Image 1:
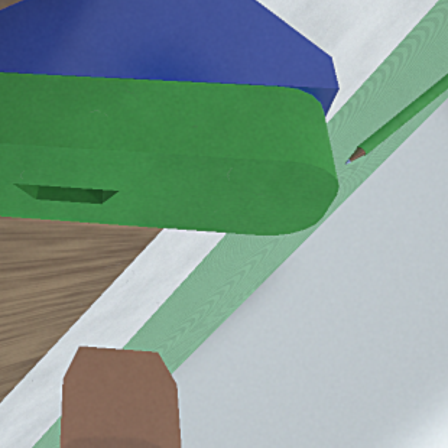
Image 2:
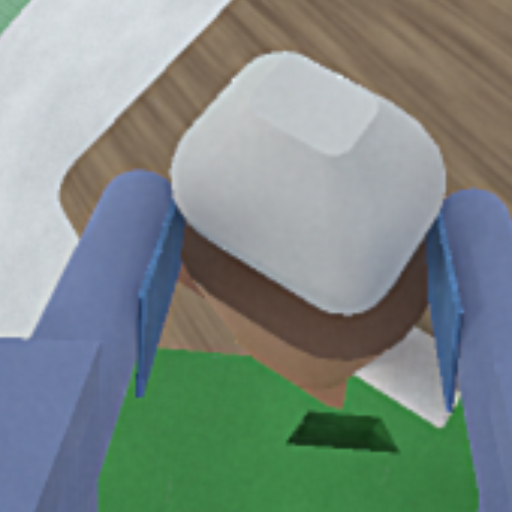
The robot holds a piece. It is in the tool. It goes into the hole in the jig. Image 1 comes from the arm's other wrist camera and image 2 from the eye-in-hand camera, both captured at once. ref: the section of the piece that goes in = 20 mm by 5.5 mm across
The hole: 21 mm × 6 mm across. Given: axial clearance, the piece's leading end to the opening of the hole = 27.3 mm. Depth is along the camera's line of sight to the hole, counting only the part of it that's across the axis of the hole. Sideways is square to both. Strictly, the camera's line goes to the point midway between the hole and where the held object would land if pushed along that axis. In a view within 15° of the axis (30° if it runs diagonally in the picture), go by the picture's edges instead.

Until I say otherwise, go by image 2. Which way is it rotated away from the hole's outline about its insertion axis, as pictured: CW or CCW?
CW

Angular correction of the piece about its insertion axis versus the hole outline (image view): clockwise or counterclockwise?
counterclockwise

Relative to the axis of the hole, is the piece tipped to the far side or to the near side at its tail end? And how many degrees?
2° to the far side

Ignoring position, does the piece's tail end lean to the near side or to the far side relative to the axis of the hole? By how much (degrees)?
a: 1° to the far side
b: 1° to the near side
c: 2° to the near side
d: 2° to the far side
d
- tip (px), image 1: (114, 350)
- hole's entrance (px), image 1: (67, 194)
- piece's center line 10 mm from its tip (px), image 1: (114, 423)
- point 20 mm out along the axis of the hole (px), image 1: (49, 297)
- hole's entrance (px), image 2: (343, 431)
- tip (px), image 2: (297, 371)
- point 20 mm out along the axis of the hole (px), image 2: (362, 396)
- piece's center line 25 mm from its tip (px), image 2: (301, 300)
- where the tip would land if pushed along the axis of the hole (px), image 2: (278, 421)
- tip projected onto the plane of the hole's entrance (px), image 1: (127, 200)
